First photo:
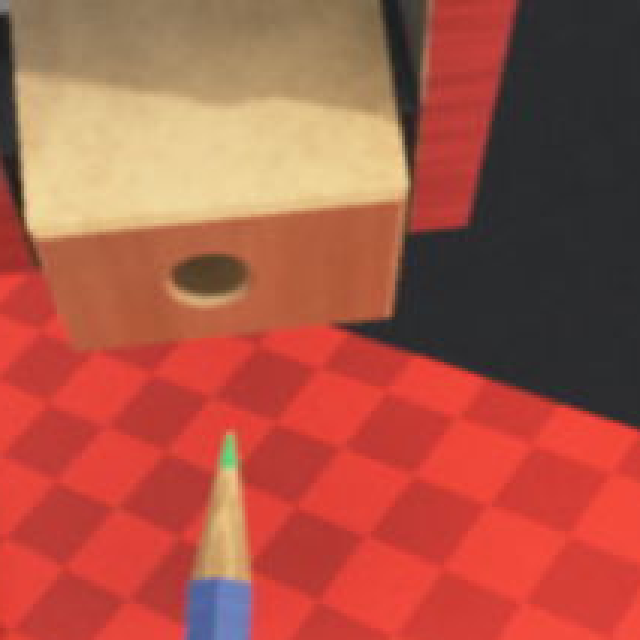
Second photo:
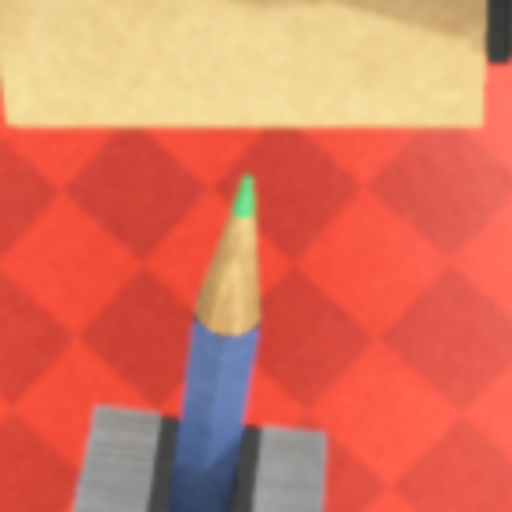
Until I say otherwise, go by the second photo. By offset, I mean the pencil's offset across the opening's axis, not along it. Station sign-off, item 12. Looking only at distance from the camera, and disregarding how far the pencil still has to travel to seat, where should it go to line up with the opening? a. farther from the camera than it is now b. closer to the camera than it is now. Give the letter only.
b
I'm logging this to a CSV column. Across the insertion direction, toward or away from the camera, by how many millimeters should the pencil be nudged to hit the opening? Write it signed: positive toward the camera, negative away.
3.1
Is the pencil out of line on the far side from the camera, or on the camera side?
On the far side from the camera, 3.1 mm.
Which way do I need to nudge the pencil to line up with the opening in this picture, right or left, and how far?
Left, 0.7 mm
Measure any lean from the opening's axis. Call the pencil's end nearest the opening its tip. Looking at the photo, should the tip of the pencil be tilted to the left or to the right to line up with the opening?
To the left.
